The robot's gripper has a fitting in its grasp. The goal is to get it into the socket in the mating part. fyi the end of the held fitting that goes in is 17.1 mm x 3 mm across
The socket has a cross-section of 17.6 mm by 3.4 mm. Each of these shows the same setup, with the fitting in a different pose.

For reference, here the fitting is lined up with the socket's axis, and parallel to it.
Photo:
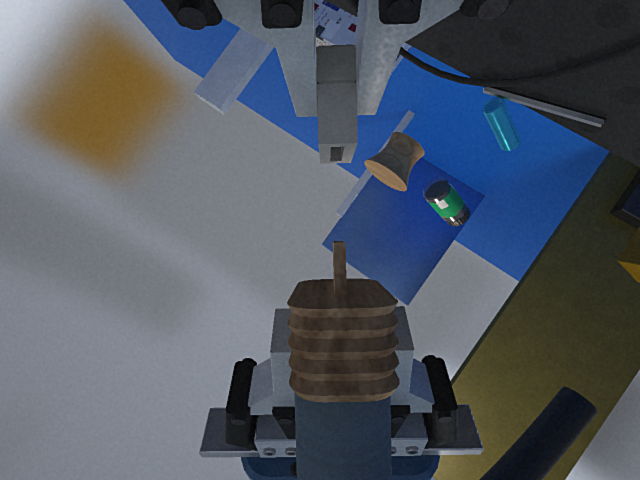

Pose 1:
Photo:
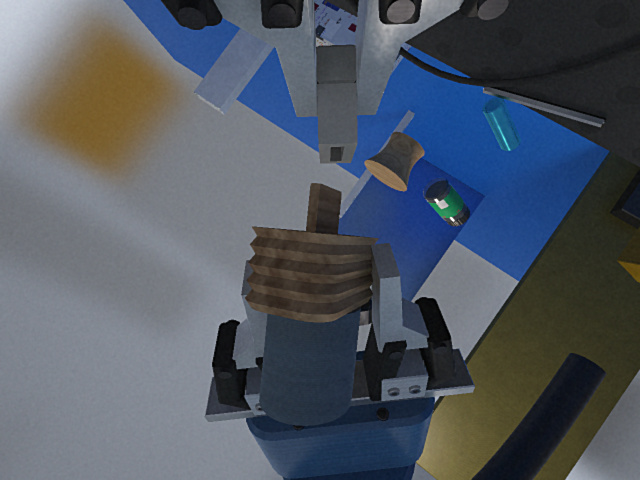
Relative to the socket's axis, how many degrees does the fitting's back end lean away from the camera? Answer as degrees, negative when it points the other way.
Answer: 0.2
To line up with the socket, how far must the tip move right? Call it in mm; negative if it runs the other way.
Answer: 3
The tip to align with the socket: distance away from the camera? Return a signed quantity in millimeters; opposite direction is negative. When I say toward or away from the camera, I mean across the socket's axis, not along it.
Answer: -6
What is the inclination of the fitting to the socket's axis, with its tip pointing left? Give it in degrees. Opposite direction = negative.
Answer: -7.0
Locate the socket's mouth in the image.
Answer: [336, 154]
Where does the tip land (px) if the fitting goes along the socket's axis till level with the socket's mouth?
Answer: [326, 159]

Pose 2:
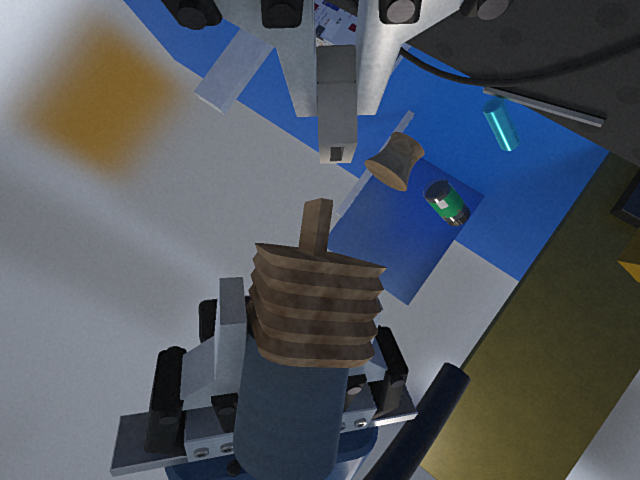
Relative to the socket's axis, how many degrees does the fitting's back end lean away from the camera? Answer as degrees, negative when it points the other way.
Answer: -0.5
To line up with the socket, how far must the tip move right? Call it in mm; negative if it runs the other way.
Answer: 5
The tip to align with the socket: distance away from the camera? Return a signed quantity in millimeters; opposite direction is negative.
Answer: 8
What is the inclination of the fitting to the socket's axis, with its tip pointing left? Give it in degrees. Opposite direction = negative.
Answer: -9.1
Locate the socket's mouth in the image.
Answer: [336, 154]
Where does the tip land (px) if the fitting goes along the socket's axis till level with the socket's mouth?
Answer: [316, 148]

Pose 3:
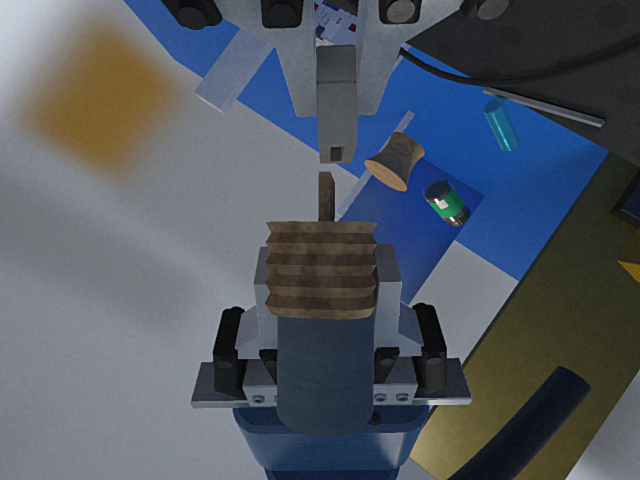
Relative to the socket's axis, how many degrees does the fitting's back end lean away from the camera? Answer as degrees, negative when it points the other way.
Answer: -1.3
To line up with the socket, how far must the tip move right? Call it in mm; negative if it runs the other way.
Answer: 3
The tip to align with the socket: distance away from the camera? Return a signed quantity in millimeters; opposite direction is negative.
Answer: 0
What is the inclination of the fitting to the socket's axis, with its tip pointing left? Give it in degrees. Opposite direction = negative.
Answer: -1.9
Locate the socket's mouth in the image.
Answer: [336, 154]
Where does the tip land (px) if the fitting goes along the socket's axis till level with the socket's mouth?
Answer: [327, 155]

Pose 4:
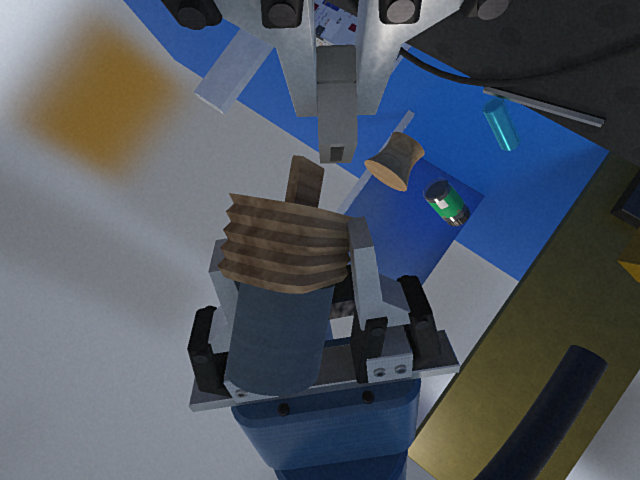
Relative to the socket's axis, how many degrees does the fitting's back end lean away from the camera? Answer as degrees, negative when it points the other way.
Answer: 1.9
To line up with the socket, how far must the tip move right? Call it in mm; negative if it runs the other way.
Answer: 8
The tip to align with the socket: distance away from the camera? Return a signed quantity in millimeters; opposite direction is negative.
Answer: -5
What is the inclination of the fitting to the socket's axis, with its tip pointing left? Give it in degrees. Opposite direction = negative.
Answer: -11.4
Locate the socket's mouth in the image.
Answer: [336, 154]
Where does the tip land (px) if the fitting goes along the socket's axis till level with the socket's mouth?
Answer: [309, 159]

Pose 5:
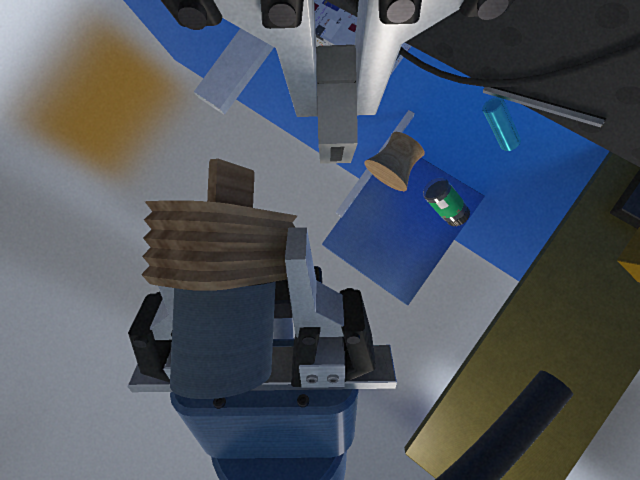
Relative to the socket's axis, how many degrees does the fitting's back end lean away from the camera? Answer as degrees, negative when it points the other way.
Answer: -0.8
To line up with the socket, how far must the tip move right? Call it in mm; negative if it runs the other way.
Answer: 30
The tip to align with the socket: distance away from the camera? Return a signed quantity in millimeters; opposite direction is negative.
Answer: -11
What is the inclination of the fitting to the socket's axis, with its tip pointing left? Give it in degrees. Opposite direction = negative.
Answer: -4.1
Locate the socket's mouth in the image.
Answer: [336, 154]
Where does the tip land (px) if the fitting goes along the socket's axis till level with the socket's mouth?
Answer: [233, 163]

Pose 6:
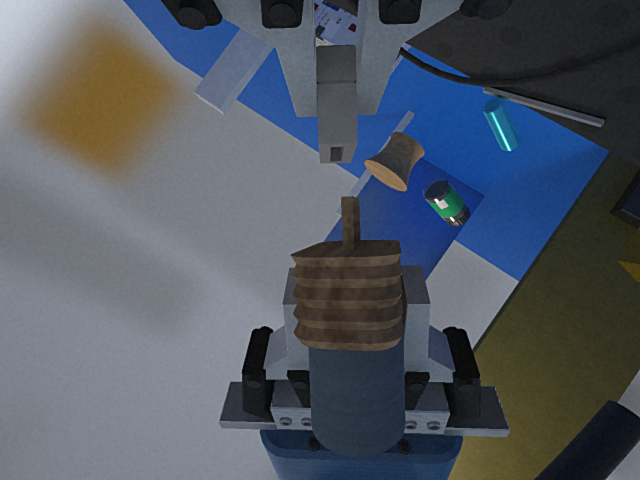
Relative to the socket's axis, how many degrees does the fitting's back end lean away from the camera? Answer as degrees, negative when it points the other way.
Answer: 2.9
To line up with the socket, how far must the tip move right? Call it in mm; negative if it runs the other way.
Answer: -4
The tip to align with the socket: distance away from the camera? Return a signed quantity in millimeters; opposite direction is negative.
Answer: 1
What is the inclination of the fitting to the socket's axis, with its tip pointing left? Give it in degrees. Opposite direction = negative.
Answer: 0.7
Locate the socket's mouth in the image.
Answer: [336, 154]
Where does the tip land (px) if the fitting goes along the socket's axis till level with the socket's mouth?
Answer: [349, 153]

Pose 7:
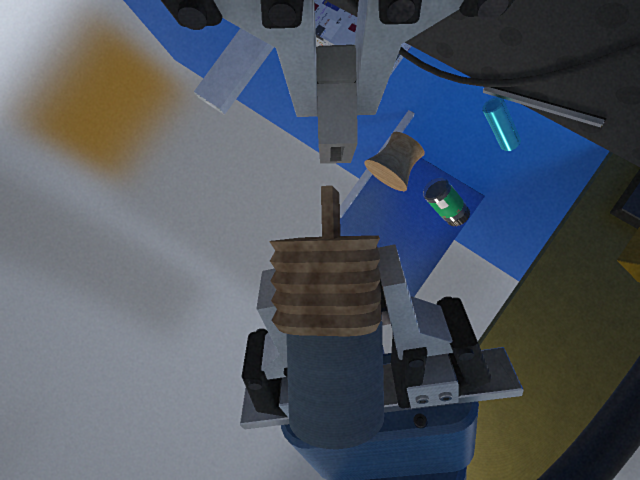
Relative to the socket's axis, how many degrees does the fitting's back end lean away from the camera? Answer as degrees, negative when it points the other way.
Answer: 0.3
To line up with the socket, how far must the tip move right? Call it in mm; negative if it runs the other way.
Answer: 2
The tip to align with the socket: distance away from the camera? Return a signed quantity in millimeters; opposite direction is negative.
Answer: 0
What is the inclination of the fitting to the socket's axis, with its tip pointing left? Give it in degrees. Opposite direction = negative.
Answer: 0.2
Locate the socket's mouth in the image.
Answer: [336, 154]
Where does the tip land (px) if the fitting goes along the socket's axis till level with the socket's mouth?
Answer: [330, 154]
